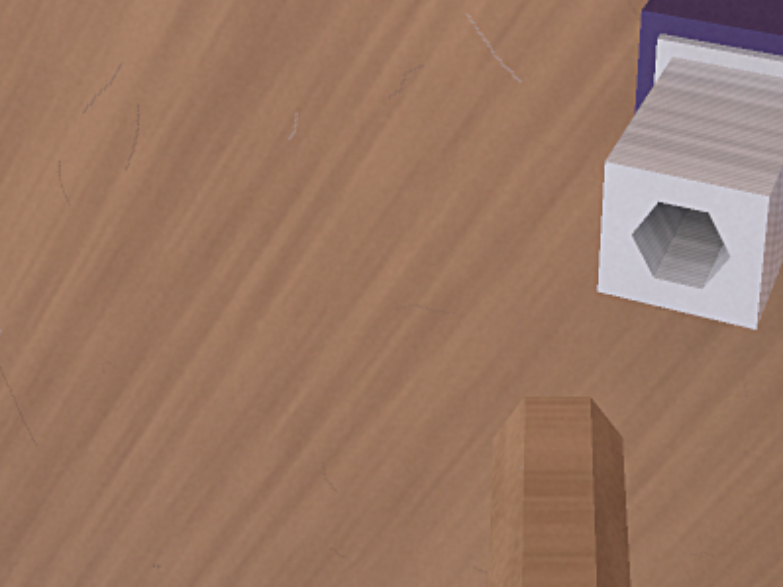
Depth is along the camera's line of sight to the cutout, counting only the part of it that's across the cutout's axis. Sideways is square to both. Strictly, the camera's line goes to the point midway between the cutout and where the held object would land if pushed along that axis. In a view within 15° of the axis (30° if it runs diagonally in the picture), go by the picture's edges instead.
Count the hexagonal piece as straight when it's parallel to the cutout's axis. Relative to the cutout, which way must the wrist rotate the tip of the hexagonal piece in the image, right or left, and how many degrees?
Right, 21 degrees
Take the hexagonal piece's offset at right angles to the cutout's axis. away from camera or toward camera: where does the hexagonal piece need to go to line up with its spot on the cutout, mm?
away from camera, 6 mm
